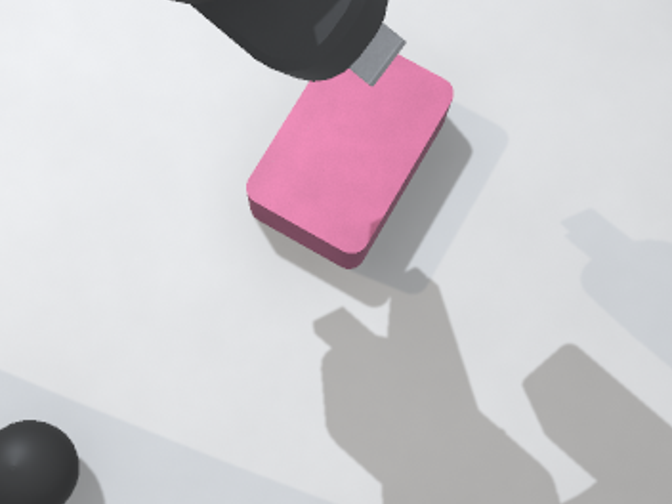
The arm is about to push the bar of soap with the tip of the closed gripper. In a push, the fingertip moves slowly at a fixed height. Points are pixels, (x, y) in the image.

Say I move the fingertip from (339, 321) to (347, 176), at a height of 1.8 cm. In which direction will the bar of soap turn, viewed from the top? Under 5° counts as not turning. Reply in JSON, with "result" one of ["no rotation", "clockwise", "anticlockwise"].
{"result": "no rotation"}
